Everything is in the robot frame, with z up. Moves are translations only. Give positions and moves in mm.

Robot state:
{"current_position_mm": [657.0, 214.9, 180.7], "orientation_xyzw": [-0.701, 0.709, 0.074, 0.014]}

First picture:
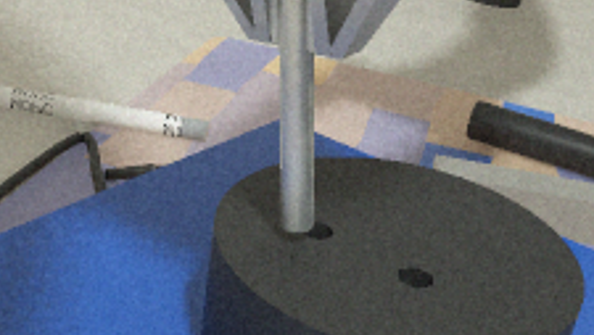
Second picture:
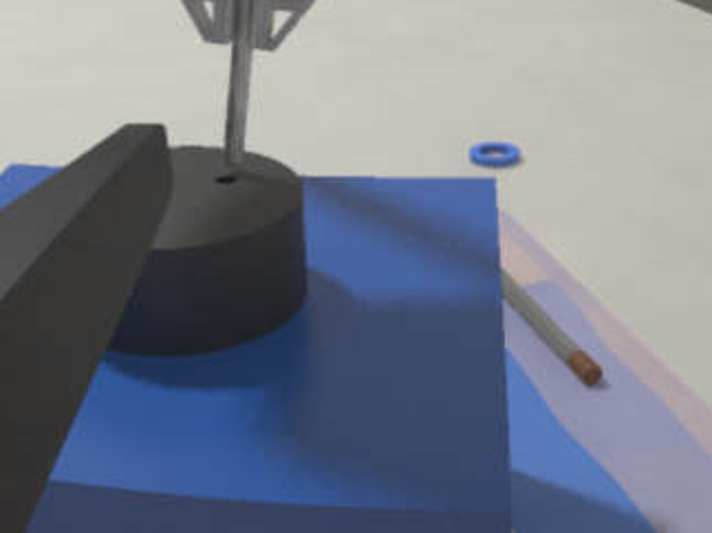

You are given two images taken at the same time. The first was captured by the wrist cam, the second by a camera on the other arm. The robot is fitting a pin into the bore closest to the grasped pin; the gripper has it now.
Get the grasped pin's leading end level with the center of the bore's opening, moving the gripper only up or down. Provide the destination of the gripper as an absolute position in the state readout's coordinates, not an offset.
[657.0, 214.9, 178.7]
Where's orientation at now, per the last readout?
[-0.701, 0.709, 0.074, 0.014]
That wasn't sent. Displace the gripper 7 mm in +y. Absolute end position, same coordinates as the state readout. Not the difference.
[657.0, 221.9, 180.7]
